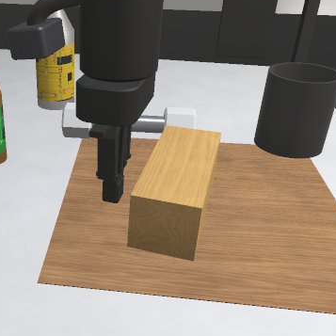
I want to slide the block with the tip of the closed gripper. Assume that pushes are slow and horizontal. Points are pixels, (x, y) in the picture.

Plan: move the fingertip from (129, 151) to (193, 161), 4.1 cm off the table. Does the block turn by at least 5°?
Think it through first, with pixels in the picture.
In the picture, it goes mostly right.
The center of mass is at (178, 184). Projected to the push's height, it's at (179, 175).
The push's line passes above the center of mass.
Pushing right, above the center of mass, turns it clockwise.
Answer: Yes
